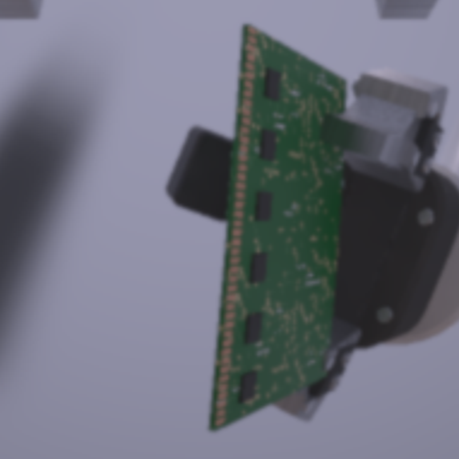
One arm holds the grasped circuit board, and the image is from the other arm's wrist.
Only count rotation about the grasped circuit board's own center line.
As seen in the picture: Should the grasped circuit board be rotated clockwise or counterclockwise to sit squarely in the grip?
Clockwise

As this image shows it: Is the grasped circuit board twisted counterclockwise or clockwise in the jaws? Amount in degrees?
Counterclockwise, 18 degrees

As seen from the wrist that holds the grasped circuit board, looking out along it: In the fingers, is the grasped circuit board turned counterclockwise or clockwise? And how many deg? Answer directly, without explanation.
Clockwise, 18 degrees
